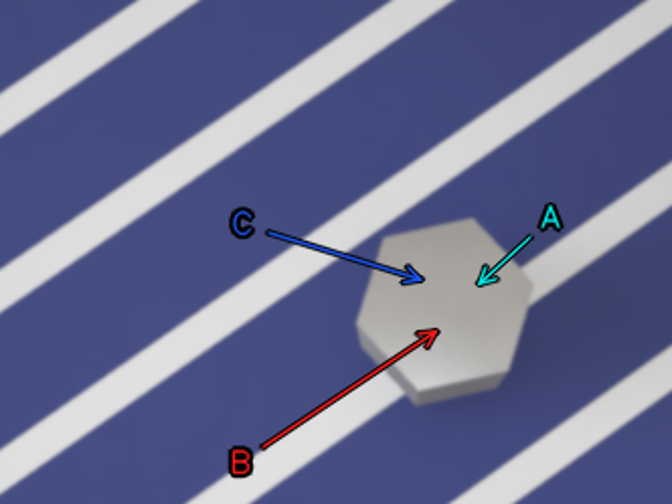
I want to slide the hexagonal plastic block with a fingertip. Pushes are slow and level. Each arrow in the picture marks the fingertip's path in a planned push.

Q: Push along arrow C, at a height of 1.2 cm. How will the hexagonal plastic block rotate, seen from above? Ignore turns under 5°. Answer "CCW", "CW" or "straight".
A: CW

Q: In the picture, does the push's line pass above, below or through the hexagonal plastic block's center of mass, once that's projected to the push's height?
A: Above it

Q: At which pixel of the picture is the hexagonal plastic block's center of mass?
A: [443, 317]

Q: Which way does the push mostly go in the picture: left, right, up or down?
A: right

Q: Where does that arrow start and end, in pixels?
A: From [268, 232] to [420, 279]
